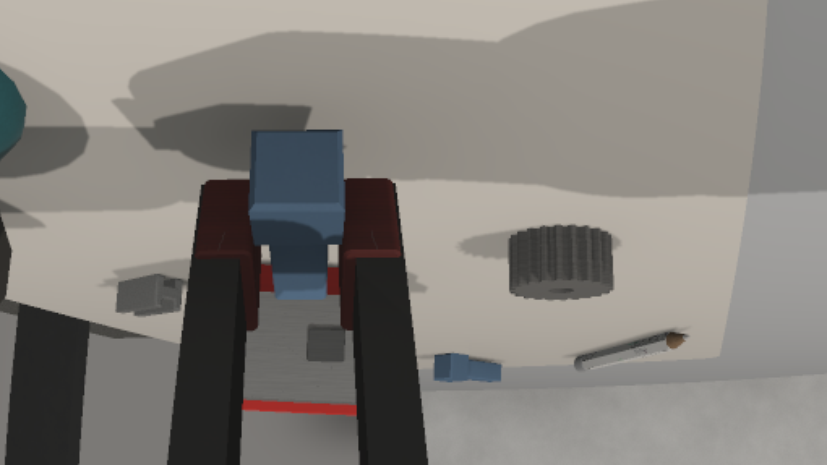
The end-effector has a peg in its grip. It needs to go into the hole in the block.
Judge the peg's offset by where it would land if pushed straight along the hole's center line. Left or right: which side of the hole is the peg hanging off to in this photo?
left
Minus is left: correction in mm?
4.8 mm
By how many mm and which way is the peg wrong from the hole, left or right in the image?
4.8 mm left
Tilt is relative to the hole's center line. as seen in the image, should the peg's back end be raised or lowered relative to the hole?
it should be lowered.
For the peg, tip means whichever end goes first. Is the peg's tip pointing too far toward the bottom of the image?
Yes
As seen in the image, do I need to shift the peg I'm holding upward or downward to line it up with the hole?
downward
